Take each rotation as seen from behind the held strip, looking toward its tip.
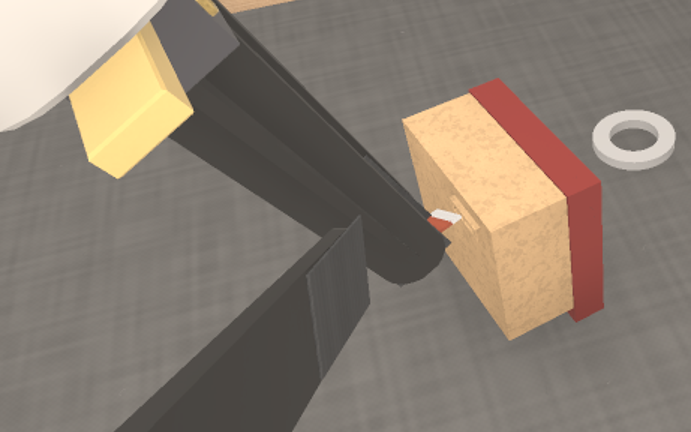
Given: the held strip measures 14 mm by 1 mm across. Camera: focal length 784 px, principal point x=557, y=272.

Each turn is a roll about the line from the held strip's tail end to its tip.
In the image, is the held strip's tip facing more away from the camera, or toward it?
away
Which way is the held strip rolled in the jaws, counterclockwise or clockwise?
counterclockwise
